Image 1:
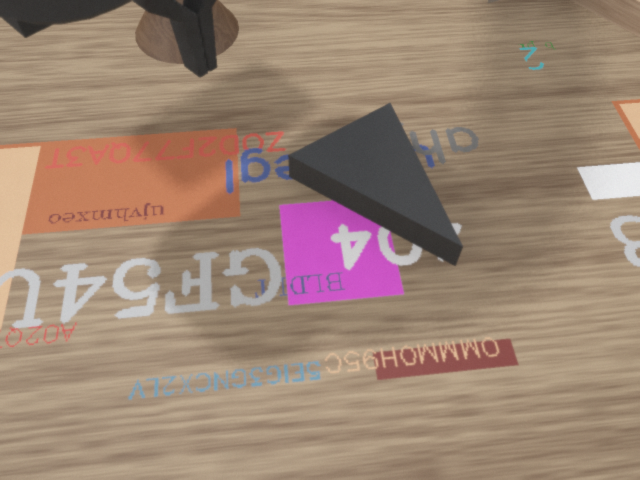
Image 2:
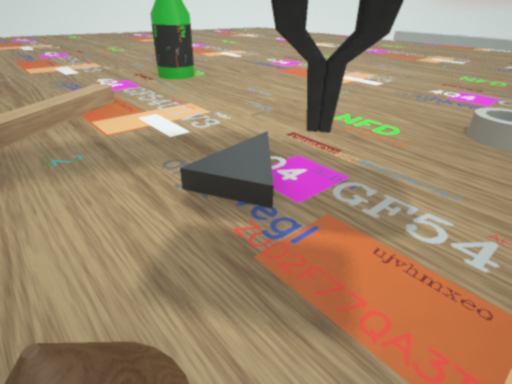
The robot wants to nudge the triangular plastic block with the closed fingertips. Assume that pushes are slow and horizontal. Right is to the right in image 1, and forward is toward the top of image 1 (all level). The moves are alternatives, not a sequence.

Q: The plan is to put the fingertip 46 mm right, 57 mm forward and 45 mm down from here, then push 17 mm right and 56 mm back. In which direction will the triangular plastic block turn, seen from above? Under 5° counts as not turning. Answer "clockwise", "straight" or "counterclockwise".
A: straight

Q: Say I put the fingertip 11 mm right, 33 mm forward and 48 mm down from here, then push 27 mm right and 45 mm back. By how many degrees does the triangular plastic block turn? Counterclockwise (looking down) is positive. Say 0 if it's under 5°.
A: 20

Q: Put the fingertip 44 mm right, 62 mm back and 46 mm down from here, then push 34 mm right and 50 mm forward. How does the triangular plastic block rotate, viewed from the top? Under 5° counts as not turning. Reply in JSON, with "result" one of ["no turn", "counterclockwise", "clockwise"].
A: {"result": "counterclockwise"}

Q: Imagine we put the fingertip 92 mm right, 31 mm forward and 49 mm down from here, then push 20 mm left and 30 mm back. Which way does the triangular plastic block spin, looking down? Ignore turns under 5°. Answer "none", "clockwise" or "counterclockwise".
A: counterclockwise

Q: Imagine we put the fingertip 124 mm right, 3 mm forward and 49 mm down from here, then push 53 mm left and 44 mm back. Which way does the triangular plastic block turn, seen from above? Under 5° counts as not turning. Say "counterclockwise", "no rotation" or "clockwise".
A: clockwise

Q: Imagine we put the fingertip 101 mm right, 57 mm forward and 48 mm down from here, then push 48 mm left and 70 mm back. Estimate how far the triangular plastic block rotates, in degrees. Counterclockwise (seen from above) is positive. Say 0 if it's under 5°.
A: 50

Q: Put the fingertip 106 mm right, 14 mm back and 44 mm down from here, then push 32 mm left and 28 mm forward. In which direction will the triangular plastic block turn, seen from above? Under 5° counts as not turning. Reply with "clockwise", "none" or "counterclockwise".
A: counterclockwise
